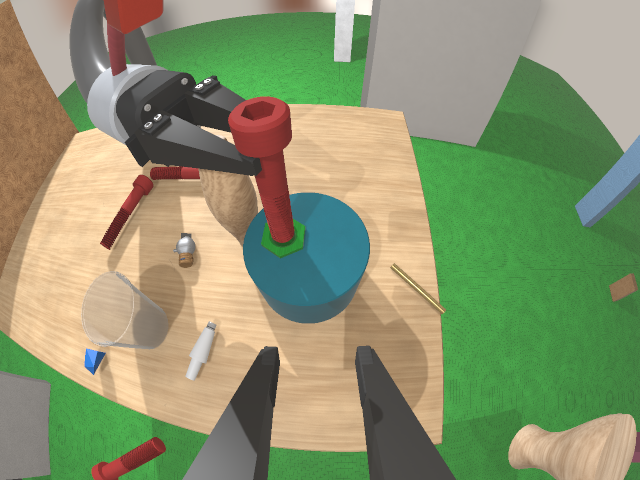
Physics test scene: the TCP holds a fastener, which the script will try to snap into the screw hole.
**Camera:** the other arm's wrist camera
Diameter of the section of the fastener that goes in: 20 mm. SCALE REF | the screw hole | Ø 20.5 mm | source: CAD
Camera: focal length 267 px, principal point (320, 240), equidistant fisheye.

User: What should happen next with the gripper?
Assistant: It's lined up and straight, so slide it straight in.
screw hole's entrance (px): (283, 234)
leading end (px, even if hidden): (282, 233)
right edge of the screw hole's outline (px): (295, 231)
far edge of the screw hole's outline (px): (281, 224)
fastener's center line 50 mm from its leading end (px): (274, 196)
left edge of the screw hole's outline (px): (271, 237)
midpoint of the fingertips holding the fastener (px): (272, 151)
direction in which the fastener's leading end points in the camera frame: [-0.01, 0.48, 0.88]
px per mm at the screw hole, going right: 1.2
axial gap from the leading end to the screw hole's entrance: 2.6 mm
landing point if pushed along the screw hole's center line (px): (283, 234)
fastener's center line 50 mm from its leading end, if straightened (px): (274, 196)
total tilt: 0.0°
